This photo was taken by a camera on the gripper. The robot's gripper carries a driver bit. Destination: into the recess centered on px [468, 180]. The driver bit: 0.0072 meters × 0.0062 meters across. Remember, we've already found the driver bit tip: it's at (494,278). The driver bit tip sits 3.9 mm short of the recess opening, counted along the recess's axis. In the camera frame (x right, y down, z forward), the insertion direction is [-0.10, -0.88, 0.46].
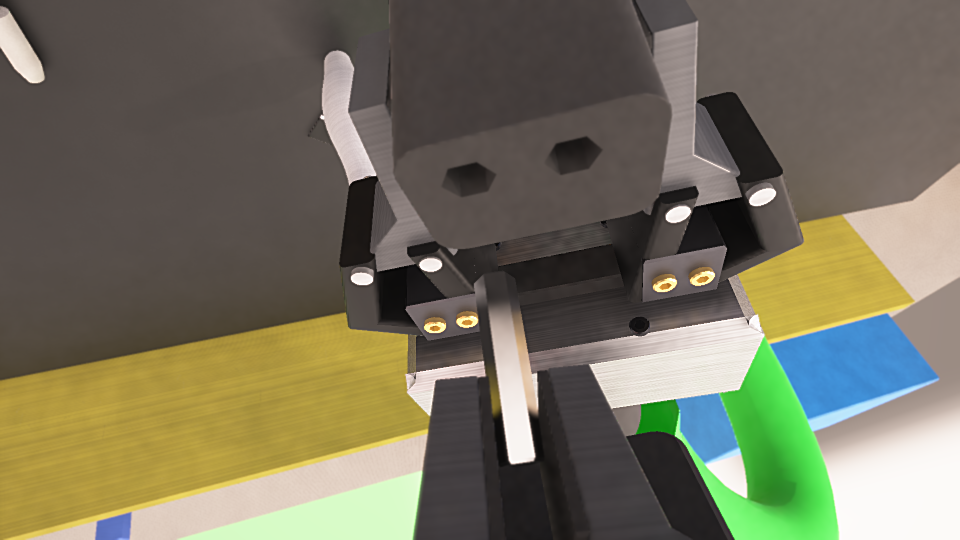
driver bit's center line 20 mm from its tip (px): (511,393)
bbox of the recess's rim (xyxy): [441, 162, 495, 196]
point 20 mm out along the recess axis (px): (484,317)
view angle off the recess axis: 52°
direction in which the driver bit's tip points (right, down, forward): [-0.12, -0.88, 0.46]
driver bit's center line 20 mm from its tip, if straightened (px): (508,394)
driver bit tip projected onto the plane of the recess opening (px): (491,259)
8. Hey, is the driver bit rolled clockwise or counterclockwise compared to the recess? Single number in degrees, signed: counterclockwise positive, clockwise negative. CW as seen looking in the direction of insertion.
-11
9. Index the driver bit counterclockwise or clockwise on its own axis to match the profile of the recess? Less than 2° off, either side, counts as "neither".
counterclockwise
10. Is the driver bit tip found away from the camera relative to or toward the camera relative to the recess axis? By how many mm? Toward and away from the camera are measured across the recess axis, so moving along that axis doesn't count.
23 mm away
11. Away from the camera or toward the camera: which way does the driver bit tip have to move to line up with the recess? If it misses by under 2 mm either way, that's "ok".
toward
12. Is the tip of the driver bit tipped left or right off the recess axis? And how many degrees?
1° left
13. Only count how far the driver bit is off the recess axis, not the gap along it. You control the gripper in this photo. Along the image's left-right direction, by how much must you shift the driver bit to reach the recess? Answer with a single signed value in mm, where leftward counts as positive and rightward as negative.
+2 mm
